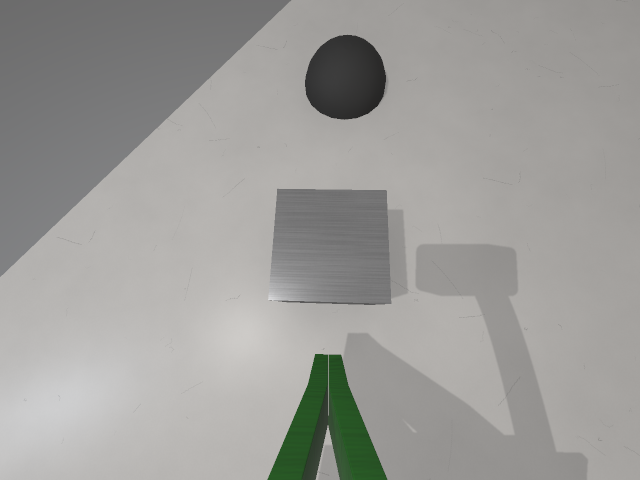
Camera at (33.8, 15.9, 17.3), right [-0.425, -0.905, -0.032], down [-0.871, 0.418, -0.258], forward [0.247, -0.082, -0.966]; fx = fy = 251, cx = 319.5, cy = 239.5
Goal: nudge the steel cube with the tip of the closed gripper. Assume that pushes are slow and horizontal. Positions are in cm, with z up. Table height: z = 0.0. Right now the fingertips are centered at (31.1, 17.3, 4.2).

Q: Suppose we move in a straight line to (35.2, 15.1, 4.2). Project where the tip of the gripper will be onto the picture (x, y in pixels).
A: (330, 275)

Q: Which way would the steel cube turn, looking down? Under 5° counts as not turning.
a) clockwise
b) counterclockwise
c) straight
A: c
